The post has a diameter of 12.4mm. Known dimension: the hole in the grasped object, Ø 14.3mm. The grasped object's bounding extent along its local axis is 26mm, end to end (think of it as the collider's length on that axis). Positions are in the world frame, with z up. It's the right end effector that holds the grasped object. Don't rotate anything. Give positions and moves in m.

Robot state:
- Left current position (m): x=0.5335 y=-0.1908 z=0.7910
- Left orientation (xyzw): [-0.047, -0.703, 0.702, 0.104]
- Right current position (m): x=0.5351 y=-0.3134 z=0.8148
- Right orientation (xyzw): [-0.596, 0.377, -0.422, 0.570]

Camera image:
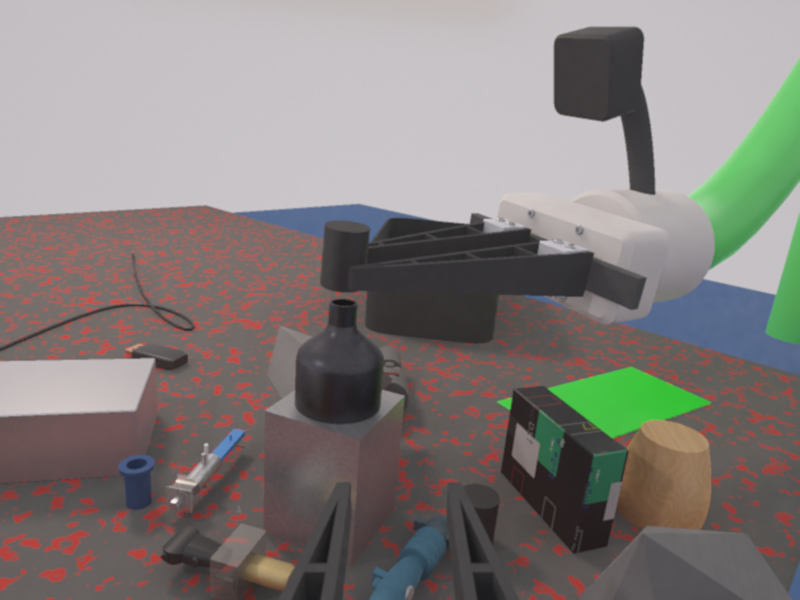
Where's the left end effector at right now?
x=0.5335 y=-0.1908 z=0.7910
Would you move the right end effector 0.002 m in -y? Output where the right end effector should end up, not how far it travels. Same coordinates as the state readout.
x=0.5351 y=-0.3154 z=0.8148
